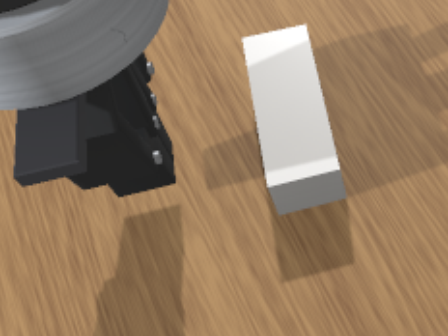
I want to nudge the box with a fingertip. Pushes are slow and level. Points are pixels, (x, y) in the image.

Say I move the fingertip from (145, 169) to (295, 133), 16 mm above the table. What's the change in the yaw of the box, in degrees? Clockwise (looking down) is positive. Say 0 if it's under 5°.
-20
